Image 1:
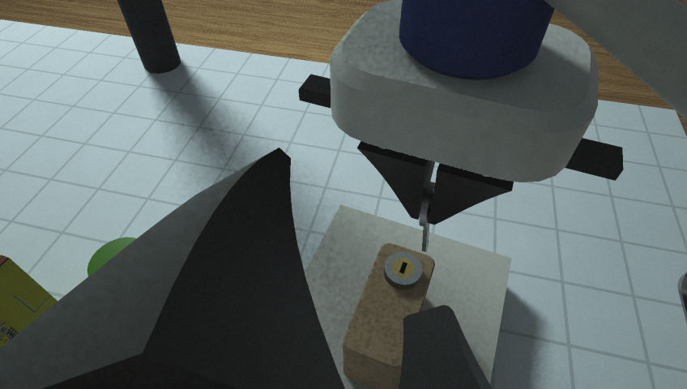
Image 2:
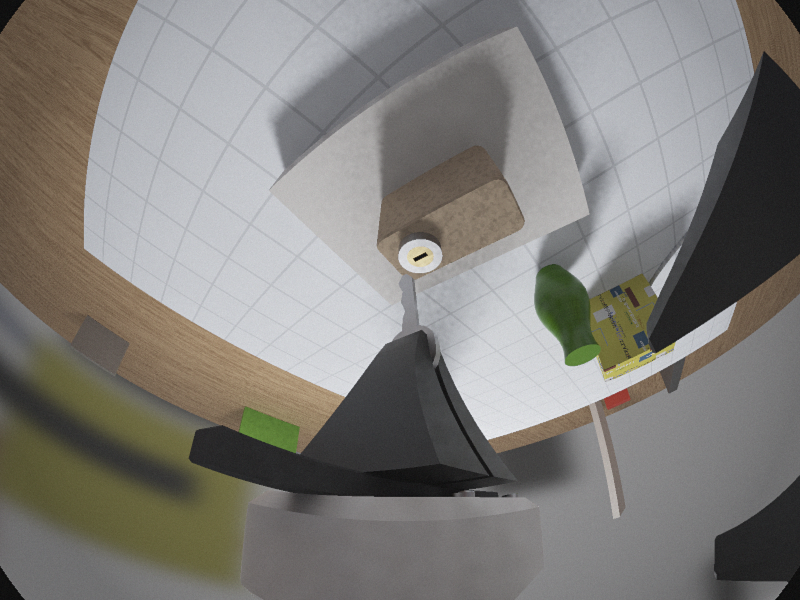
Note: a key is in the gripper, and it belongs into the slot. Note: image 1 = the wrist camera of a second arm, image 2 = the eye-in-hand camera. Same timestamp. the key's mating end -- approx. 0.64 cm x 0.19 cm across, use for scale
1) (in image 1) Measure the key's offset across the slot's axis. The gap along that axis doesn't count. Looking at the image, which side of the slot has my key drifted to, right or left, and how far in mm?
Right, 8.8 mm
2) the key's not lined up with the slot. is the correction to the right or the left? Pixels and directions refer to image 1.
to the left
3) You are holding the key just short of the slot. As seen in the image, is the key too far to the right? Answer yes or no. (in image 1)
Yes
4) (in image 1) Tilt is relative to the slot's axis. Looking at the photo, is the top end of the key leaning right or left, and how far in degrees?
Left, 5.9°
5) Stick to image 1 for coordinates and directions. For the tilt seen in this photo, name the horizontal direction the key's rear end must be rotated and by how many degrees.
Right, 5.9°
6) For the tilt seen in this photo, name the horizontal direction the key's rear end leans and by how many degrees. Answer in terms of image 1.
Left, 5.9°
